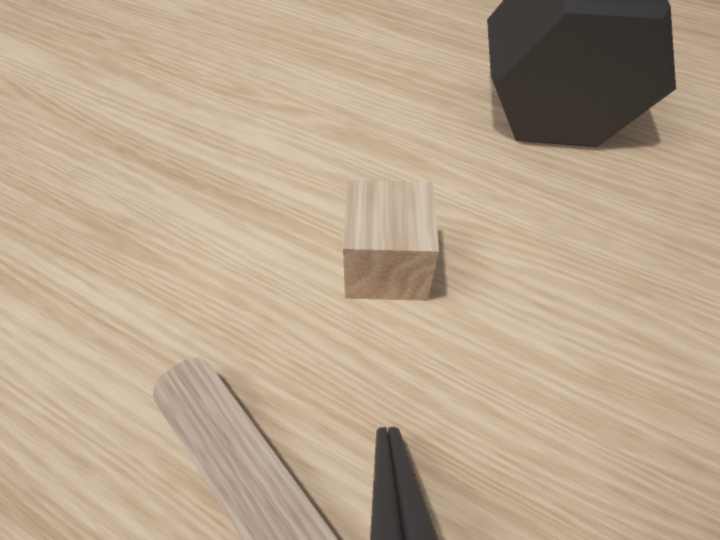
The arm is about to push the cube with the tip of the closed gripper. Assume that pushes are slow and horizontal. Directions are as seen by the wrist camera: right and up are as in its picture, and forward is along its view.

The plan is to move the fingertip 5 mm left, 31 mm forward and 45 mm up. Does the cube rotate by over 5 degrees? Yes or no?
Yes
